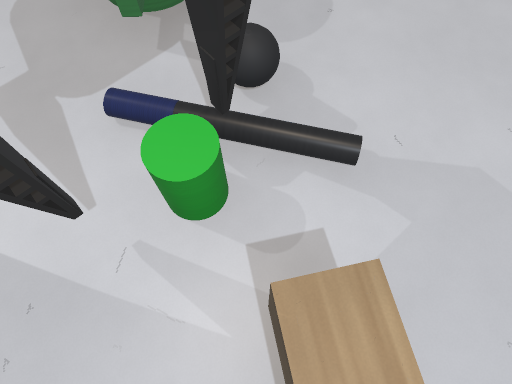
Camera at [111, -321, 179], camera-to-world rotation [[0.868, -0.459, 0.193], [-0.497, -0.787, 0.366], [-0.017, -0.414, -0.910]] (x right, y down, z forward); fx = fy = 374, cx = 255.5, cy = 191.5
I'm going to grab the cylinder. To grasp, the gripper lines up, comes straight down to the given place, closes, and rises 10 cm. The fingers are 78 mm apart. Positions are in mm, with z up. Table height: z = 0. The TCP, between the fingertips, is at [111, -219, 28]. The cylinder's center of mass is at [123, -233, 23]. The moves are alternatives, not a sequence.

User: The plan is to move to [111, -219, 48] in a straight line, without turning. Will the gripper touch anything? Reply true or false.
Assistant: false

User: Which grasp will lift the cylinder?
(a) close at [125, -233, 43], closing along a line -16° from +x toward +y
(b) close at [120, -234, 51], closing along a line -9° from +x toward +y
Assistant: (a)

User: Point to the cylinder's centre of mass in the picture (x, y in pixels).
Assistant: [189, 171]

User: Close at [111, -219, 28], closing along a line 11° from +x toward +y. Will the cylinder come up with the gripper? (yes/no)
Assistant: no

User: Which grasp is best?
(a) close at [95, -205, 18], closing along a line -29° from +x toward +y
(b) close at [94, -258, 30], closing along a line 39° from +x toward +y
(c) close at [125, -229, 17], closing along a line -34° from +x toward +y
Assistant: (c)
